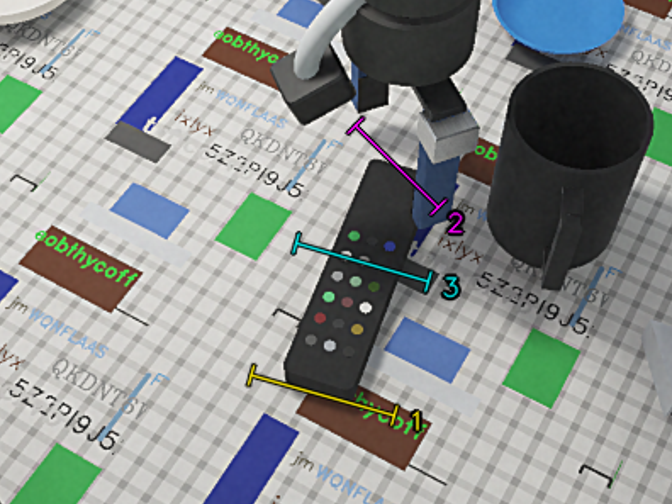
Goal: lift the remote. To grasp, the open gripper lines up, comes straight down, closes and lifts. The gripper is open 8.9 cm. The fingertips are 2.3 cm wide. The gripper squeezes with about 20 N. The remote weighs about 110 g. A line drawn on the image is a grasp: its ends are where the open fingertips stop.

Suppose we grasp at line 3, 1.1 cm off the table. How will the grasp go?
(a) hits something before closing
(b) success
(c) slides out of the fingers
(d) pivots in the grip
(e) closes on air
b
